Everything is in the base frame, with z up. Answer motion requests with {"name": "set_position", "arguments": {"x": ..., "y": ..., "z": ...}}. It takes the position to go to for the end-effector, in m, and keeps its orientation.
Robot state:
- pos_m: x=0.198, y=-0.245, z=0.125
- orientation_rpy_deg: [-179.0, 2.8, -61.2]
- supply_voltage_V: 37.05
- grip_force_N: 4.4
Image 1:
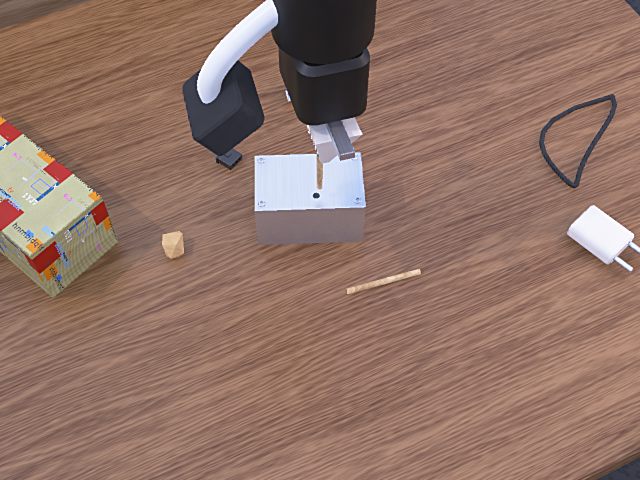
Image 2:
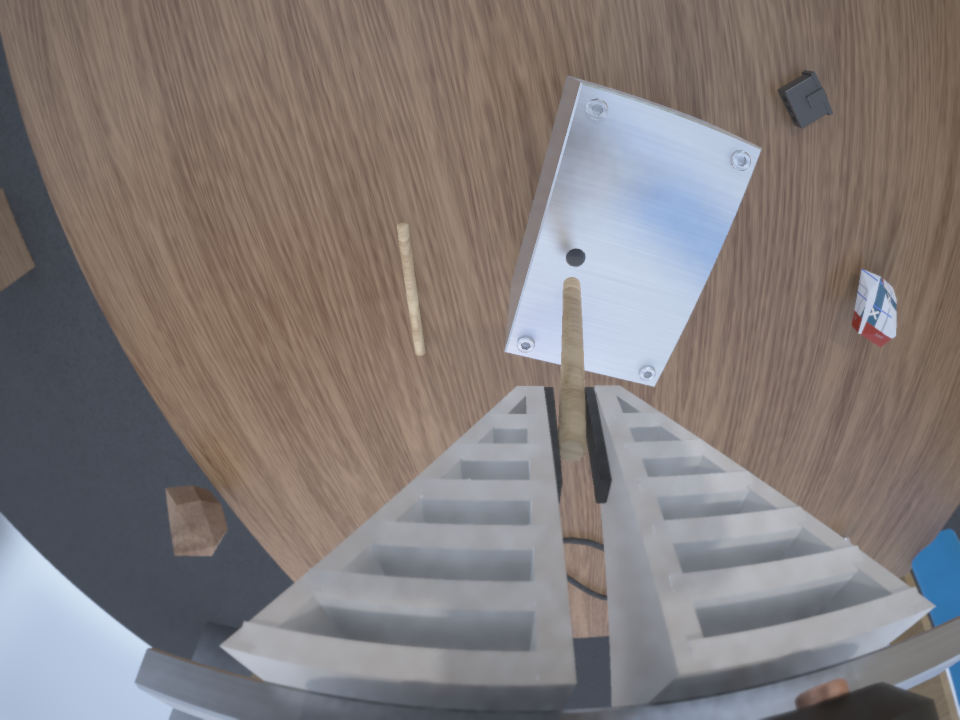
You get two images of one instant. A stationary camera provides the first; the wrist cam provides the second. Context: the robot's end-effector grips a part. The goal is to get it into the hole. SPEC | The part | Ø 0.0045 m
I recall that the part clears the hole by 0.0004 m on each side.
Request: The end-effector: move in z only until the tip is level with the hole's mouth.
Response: {"name": "set_position", "arguments": {"x": 0.198, "y": -0.245, "z": 0.113}}

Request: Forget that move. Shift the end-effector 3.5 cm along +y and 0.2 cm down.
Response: {"name": "set_position", "arguments": {"x": 0.198, "y": -0.210, "z": 0.123}}
